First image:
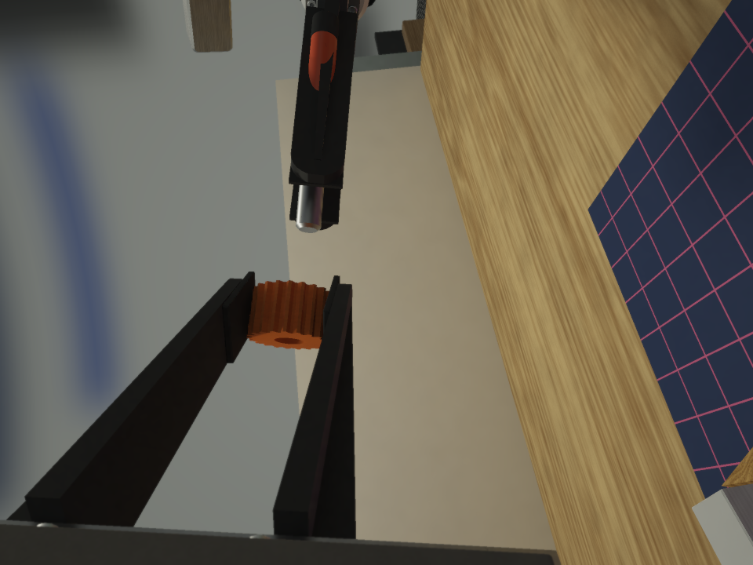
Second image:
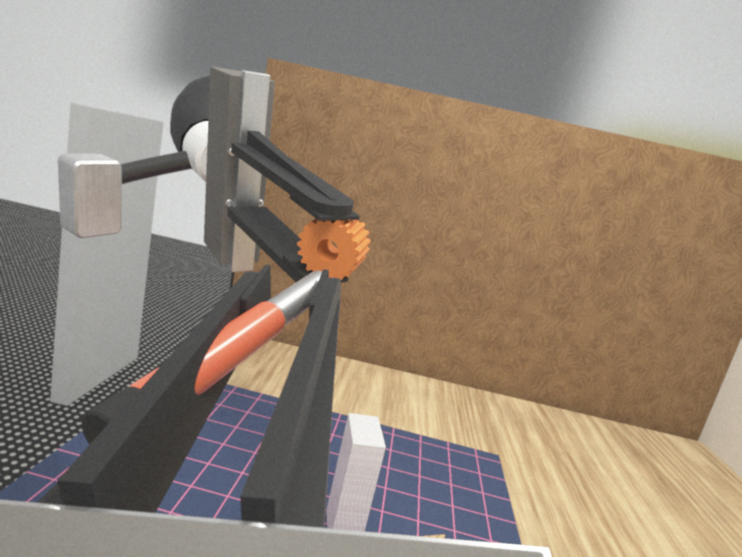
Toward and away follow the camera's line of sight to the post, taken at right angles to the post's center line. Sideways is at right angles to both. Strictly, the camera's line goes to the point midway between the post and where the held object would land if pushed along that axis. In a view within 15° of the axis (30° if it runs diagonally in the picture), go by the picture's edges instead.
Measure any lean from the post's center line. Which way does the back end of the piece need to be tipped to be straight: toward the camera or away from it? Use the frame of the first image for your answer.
The back end needs to be tipped away from the camera.

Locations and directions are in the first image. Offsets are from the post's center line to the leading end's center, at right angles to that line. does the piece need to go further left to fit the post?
no

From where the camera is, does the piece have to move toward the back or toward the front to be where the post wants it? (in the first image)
back

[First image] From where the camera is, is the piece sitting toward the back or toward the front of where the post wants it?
front
